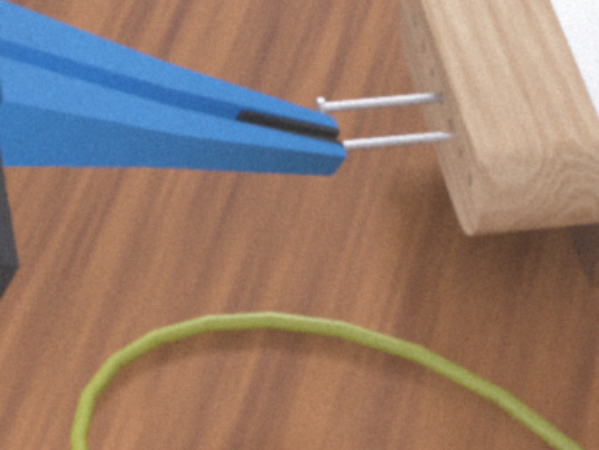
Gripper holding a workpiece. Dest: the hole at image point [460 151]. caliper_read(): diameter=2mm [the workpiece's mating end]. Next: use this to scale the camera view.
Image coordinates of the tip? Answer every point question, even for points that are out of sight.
(455, 136)
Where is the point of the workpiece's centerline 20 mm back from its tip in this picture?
(356, 145)
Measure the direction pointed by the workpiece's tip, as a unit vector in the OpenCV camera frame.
[0.99, -0.09, 0.13]
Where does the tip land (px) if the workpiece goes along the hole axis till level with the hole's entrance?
(460, 135)
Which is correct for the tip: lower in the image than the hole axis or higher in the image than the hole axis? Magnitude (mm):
Higher, 3.1 mm
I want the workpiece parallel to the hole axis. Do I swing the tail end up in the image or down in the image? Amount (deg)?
0.0°
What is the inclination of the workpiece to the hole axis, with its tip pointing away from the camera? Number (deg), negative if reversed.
0.0
